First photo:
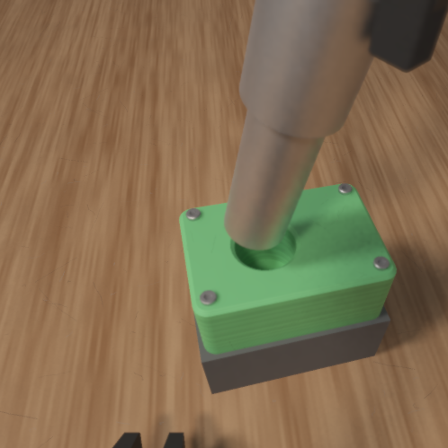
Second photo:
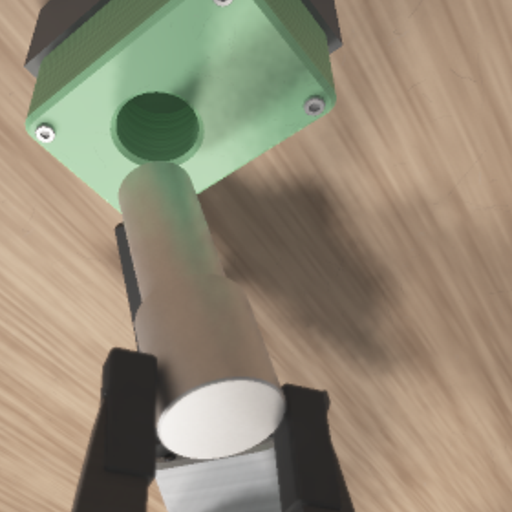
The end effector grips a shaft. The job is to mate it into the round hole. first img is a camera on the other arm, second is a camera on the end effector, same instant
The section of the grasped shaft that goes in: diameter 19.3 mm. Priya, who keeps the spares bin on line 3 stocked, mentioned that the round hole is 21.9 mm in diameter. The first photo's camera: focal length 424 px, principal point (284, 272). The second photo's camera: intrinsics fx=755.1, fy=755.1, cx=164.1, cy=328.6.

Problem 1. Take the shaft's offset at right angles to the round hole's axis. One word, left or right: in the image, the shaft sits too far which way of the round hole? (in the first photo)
left

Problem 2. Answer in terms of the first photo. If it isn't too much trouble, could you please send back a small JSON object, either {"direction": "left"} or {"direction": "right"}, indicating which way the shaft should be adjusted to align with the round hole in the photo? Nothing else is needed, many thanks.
{"direction": "right"}

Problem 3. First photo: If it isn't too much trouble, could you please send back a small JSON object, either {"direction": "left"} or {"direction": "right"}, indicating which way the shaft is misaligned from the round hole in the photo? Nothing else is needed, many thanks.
{"direction": "left"}

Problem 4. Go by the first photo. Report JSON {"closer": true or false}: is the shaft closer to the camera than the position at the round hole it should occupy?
{"closer": true}

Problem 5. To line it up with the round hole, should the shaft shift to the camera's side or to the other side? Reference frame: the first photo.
the other side

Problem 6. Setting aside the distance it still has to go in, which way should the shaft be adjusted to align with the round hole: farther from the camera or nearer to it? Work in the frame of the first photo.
Farther

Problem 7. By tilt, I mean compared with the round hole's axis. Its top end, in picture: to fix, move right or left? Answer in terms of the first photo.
left

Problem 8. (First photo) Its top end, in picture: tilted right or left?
right

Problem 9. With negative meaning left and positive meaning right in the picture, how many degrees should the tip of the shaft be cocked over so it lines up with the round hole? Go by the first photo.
13°

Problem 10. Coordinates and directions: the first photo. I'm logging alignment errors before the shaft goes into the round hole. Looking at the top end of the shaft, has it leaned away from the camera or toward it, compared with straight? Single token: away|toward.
toward

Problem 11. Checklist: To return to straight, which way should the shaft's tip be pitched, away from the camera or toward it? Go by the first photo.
The tip should be pitched 3° toward the camera.

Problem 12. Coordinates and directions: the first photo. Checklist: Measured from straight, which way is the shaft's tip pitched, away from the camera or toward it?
The tip is pitched 3° away from the camera.
